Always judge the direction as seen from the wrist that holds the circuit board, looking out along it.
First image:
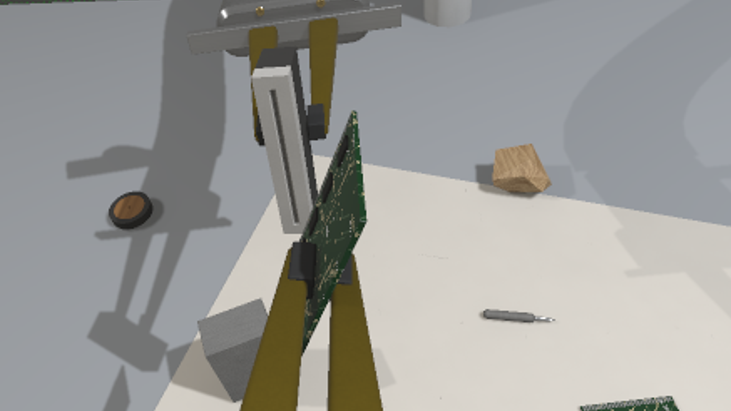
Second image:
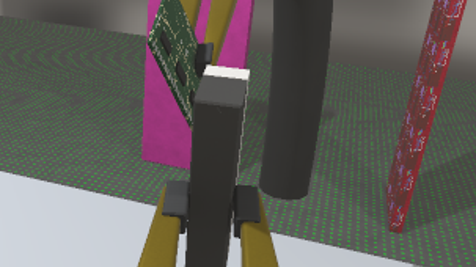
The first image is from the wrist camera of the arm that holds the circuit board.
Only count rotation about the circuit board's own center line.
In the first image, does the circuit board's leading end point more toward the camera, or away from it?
Away

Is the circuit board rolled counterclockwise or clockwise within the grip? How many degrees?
Clockwise, 14 degrees
